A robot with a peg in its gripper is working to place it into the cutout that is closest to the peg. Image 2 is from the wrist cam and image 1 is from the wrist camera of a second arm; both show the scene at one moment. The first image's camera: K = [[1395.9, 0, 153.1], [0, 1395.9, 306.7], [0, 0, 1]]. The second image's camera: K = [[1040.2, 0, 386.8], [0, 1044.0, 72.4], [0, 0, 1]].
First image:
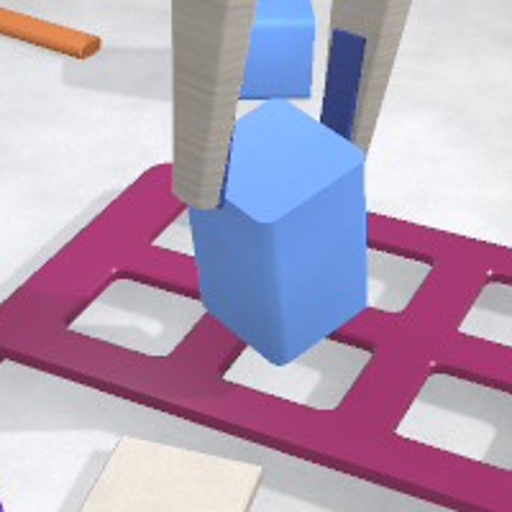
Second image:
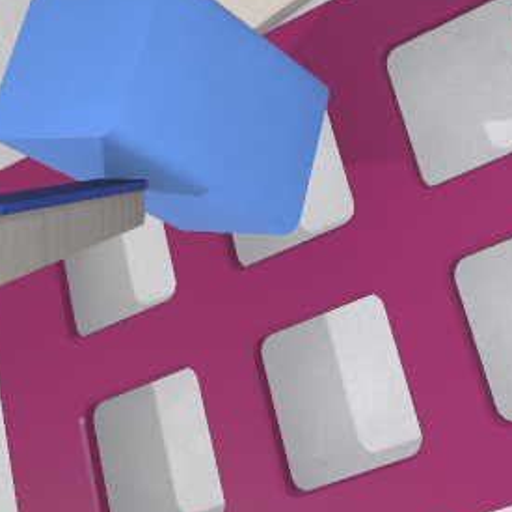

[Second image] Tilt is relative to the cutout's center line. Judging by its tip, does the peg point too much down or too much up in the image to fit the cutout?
down

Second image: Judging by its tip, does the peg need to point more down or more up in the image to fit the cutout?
up

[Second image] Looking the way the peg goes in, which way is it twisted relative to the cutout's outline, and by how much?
Clockwise, 24°

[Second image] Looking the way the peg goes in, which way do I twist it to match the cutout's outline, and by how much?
Counterclockwise, 24°

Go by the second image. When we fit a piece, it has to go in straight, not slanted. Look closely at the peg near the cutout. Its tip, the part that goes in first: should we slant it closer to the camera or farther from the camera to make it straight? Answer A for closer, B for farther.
B

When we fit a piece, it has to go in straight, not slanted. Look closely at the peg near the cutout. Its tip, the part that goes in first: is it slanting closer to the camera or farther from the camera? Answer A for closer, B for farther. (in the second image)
A

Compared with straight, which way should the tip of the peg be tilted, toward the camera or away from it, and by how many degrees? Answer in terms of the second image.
Away from the camera, 8°

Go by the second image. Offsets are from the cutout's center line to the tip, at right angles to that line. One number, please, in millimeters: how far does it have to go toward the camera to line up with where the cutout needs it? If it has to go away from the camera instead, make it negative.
-4 mm

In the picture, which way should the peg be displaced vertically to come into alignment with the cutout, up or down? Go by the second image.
Down

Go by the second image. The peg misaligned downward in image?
No
